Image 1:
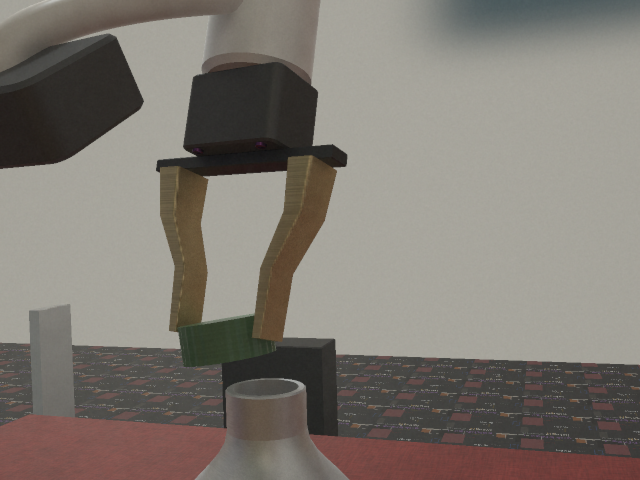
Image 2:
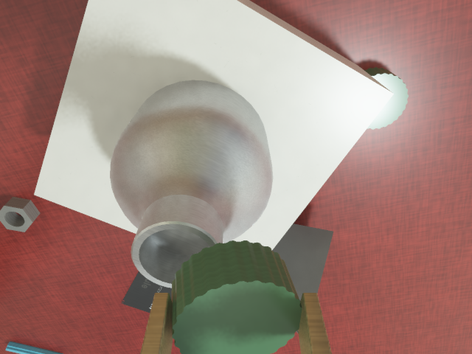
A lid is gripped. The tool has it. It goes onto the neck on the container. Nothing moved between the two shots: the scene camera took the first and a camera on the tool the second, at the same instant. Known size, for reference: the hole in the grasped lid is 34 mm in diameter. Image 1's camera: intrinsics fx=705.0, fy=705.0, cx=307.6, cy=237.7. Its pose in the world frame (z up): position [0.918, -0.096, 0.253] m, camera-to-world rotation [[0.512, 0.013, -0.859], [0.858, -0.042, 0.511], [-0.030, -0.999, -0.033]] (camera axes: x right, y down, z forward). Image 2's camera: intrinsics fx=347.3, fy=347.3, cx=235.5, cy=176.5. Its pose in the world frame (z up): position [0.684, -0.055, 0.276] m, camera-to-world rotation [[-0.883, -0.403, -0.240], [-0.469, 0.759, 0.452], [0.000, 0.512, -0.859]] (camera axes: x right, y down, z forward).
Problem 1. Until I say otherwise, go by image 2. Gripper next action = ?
Swing the lid's back end 10° left, pivoting on its leading end. Shift the lid 20 mm left. Then push it straight on.

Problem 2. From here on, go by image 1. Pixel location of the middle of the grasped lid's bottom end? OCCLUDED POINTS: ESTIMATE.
[230, 357]

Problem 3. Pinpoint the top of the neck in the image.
[265, 387]

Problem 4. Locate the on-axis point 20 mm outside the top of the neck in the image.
[264, 338]

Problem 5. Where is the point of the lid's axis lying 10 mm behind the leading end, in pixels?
[226, 334]

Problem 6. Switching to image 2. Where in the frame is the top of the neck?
[176, 258]

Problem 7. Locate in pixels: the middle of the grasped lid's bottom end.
[230, 284]

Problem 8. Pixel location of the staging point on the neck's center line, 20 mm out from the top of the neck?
[167, 303]

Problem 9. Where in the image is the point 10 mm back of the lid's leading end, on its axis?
[235, 309]

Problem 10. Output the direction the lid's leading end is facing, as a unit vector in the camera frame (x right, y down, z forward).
[-0.17, -0.52, 0.84]

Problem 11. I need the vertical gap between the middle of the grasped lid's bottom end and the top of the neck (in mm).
10

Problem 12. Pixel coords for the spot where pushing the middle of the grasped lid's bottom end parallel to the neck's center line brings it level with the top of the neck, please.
[231, 263]

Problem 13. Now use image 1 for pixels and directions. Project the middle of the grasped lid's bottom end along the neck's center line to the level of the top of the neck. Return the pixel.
[231, 381]

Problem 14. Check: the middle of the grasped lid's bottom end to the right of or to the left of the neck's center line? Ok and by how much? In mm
14 mm left

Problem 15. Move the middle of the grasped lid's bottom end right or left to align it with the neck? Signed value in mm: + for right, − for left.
+14
